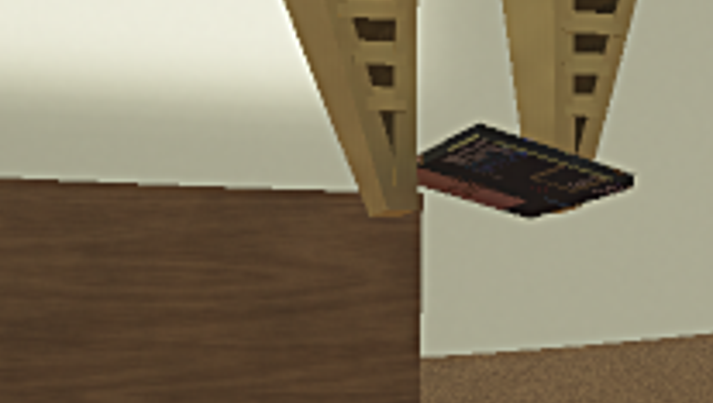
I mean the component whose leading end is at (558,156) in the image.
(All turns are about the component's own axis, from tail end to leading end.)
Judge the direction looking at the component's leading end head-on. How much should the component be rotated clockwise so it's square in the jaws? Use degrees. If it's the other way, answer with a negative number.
-16
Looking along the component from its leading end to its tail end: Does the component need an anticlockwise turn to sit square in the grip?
yes
